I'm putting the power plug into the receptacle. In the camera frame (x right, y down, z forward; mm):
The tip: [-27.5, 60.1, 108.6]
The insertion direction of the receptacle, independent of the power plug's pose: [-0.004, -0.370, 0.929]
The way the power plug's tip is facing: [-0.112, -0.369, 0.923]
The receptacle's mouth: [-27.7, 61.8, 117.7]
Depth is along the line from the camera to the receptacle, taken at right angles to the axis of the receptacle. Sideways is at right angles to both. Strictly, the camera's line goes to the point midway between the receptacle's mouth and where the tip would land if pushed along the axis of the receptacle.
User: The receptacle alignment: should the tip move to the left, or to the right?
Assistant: Right
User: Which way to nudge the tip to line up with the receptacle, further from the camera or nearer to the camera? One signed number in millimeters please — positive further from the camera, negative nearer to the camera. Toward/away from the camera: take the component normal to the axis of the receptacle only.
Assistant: +4.8
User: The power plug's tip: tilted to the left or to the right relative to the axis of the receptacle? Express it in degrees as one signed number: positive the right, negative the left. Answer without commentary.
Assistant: -6
